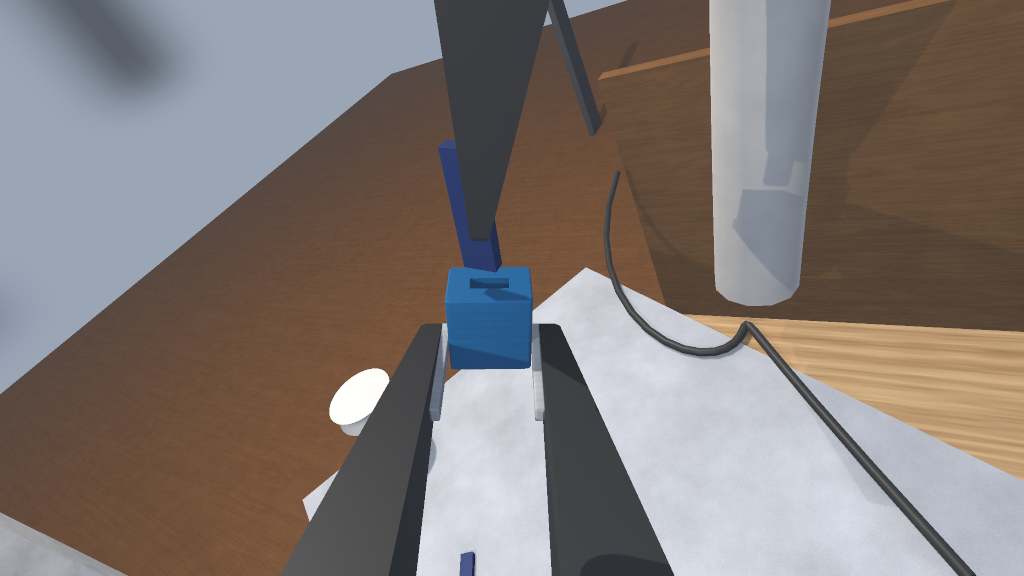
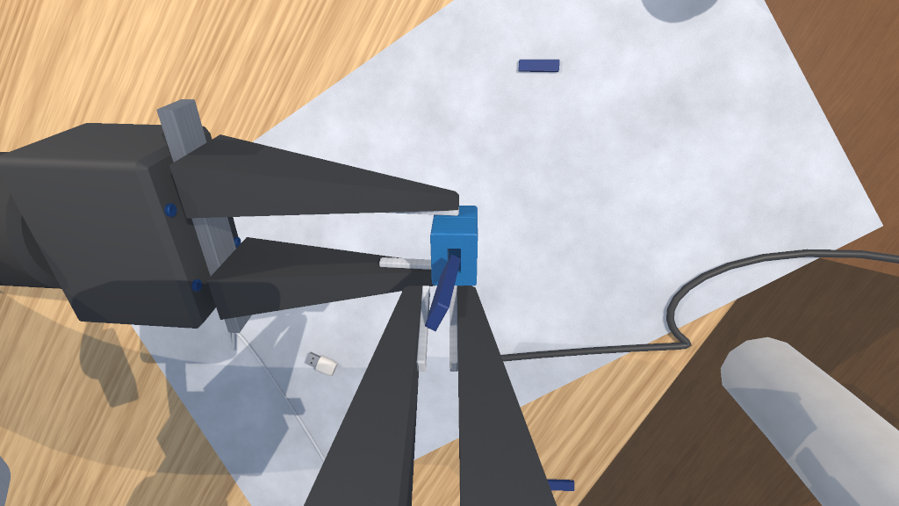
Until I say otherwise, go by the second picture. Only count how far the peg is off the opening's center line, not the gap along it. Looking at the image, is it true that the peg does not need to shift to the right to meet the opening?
No

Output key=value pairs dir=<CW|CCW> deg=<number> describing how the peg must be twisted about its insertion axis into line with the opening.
dir=CCW deg=25

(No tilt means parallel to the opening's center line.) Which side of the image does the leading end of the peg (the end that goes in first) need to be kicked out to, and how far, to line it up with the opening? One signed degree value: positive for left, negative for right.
5°

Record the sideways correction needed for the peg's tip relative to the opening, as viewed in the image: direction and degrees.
Left, 5°

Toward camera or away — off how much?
1.4 mm toward the camera.

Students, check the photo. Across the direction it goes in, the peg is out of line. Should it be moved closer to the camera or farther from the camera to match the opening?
Farther

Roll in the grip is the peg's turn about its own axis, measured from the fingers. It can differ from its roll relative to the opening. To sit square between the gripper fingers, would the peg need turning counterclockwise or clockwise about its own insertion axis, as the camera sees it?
Counterclockwise

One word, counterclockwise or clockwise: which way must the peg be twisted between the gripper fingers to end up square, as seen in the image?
counterclockwise

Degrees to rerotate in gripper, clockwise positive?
-26°

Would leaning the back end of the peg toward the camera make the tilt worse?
Yes
